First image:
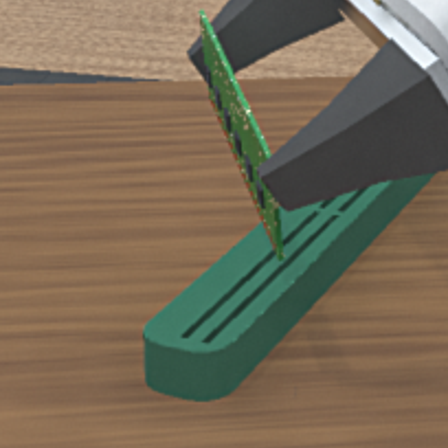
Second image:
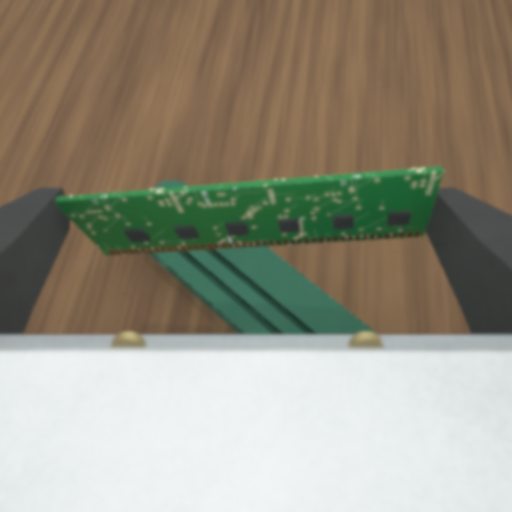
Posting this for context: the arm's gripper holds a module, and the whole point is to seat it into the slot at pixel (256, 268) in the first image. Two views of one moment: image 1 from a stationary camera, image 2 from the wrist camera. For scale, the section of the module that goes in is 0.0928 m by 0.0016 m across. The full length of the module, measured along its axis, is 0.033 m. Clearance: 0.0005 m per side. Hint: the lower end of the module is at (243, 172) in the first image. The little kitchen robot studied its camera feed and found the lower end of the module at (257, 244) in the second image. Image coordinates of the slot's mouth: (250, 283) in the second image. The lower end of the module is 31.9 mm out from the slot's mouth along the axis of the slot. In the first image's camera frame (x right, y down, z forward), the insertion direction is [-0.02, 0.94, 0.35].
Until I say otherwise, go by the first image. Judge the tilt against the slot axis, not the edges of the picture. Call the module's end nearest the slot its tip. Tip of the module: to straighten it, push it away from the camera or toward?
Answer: Toward

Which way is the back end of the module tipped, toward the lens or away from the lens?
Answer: Toward the lens

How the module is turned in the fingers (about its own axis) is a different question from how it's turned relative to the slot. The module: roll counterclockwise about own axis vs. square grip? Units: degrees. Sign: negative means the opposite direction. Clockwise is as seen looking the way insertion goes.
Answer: -1

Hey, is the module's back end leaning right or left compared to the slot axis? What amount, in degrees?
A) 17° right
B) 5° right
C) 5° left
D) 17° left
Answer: C

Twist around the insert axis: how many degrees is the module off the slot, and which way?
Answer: 39°, counterclockwise

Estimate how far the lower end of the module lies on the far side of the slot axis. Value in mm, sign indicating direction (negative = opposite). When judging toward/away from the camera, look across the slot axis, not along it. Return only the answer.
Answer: +1.0

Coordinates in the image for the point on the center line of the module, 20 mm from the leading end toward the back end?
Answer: (237, 116)

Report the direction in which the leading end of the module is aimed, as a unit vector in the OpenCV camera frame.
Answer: [0.05, 0.85, 0.52]

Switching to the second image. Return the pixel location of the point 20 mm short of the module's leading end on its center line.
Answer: (246, 211)

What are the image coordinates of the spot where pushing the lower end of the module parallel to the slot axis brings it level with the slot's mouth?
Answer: (255, 273)

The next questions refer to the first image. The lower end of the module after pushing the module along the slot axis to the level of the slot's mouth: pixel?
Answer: (243, 267)

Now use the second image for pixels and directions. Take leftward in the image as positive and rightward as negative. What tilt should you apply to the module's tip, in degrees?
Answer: 9°

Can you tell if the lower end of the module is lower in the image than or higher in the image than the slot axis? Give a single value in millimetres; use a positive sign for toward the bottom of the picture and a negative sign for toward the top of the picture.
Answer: -3.6

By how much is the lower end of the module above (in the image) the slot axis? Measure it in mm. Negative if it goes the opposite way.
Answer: +3.6
